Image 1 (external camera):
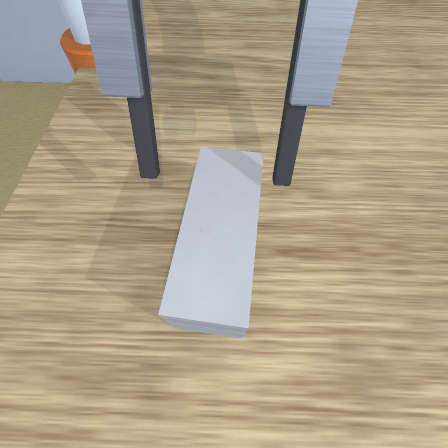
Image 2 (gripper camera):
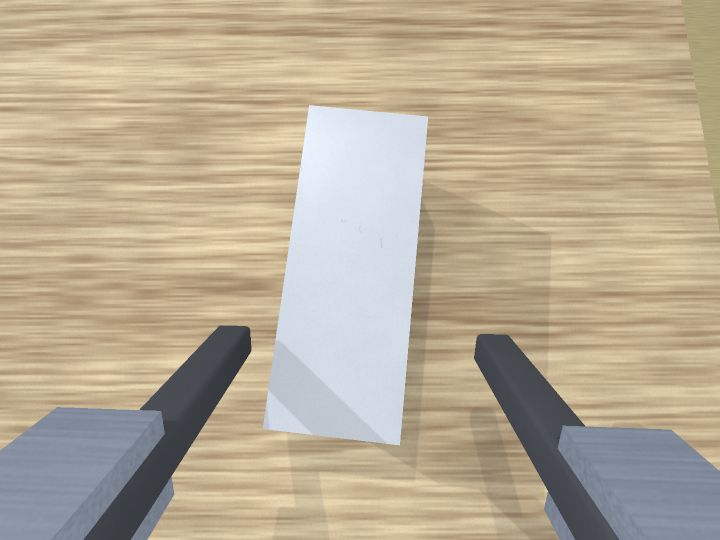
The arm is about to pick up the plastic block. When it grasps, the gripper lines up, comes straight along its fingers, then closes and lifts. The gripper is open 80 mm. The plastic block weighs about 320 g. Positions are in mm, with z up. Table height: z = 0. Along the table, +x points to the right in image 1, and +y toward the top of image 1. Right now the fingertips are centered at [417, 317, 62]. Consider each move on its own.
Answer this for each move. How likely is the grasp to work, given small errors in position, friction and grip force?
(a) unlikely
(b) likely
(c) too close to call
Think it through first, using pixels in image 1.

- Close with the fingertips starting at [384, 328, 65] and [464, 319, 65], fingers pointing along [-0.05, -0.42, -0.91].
Open fingertips: [169, 163] and [282, 173]
Their height above the table: 65 mm
Way in: clear.
Between the pads: nothing. They close 7 mm short of it.
Answer: a

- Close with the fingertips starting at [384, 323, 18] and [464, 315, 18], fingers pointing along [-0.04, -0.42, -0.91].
Open fingertips: [178, 205] and [271, 214]
Their height above the table: 18 mm
Way in: clear.
The fingers overlap it by 45 mm from their tips.
Width at the pads: 49 mm
Once gripped, the pads press on it head-on.
Weight: about 320 g
Center of mass: [220, 238]
The pads can hold that.
Answer: b

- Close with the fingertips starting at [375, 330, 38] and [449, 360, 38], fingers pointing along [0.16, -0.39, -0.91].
Open fingertips: [163, 185] and [253, 157]
Their height above the table: 38 mm
Way in: clear.
The fingers overlap it by 21 mm from their tips.
They meet a corner or a slope.
That's too steep for friction to hold.
Answer: a
